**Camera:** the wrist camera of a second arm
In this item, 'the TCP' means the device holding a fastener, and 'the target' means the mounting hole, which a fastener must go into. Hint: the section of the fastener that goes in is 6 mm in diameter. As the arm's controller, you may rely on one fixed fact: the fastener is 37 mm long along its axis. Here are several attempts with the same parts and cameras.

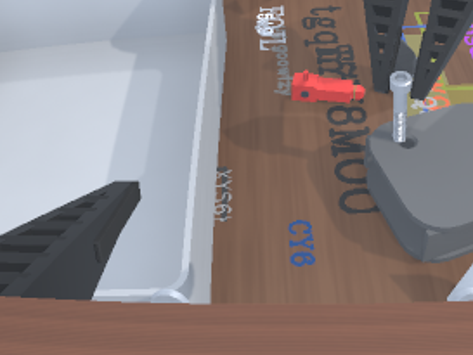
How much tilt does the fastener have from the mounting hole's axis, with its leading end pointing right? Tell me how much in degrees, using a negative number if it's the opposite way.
4

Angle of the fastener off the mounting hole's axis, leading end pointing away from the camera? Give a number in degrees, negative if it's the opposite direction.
4
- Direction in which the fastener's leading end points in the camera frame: [0.07, 0.60, 0.80]

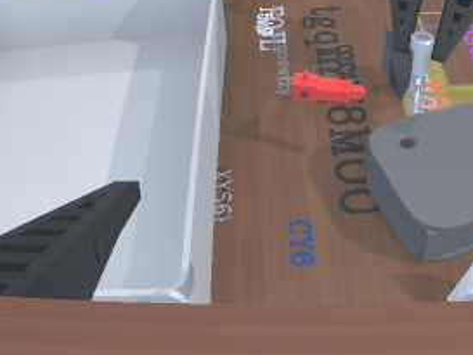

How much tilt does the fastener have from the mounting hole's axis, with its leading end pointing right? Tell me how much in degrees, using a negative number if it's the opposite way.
2

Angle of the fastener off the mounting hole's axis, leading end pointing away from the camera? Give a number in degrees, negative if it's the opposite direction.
-2
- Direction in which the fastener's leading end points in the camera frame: [0.01, 0.67, 0.74]

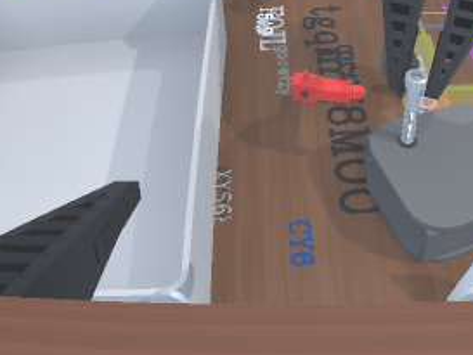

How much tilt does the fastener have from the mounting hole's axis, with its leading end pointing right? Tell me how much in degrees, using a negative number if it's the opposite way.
0

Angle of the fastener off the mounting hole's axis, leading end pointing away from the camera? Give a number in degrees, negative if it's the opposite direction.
0
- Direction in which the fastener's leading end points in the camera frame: [-0.01, 0.64, 0.76]
